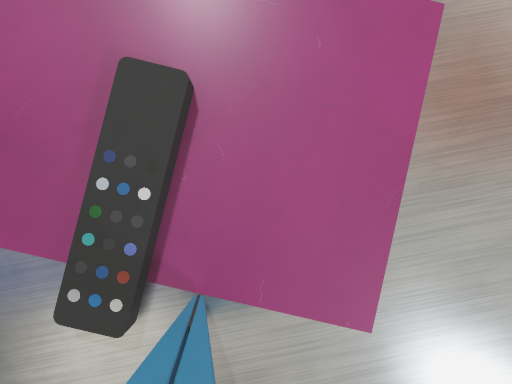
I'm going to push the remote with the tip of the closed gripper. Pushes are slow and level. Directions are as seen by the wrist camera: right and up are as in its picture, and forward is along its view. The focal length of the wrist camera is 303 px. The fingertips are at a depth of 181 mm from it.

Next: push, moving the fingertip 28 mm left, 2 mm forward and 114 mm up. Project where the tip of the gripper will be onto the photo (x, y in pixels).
(153, 118)

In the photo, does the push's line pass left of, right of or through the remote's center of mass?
Right of it

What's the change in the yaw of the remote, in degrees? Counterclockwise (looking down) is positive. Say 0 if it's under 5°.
14

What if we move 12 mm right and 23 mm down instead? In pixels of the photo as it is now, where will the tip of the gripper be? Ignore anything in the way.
(220, 345)

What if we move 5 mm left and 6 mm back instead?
(188, 311)
